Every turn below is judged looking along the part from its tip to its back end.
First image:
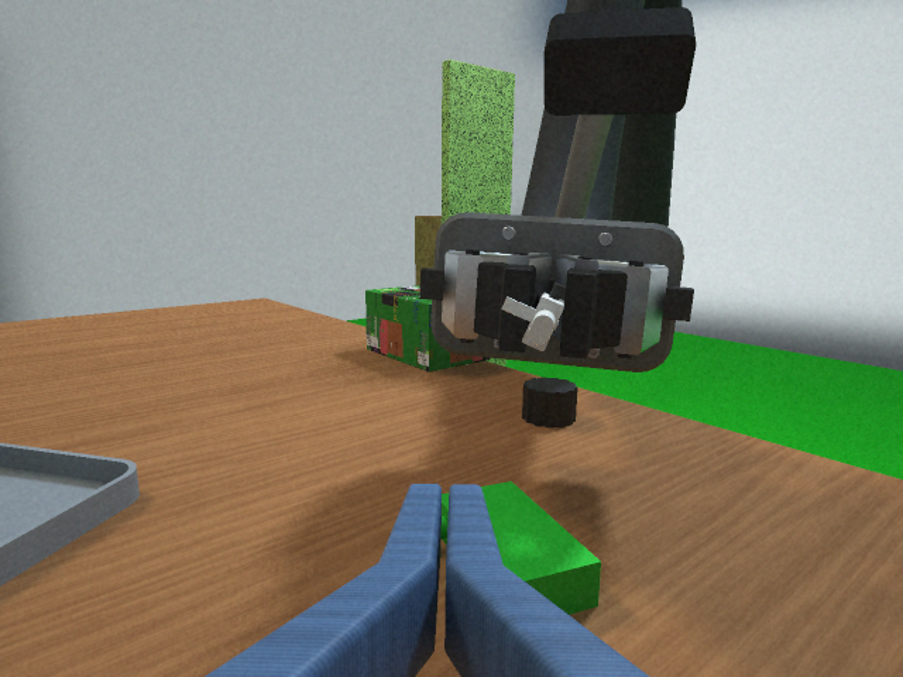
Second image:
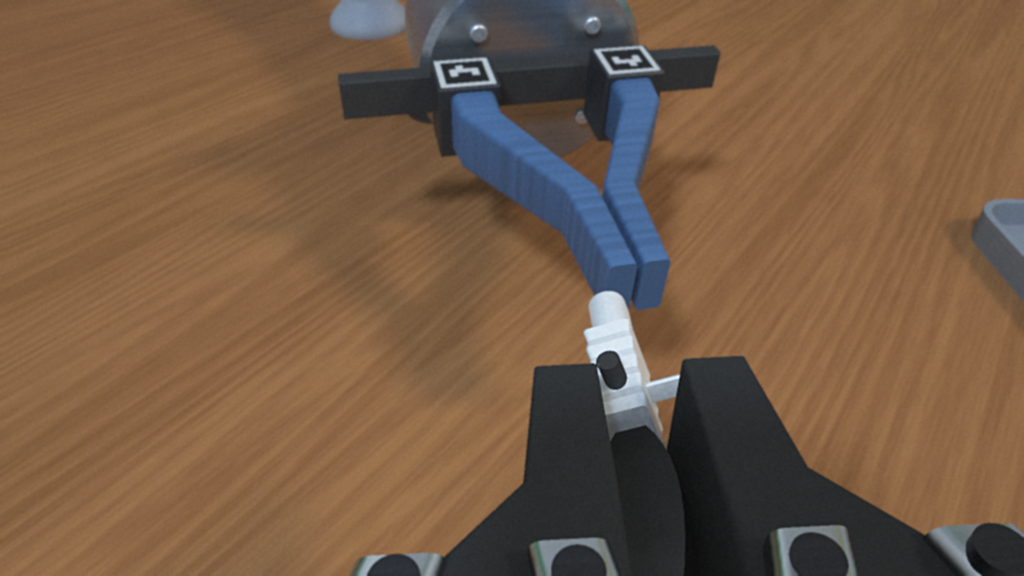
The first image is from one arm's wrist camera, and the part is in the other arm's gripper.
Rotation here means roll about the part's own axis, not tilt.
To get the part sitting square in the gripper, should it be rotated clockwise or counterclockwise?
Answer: Counterclockwise
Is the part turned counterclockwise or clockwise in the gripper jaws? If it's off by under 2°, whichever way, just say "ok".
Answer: Clockwise
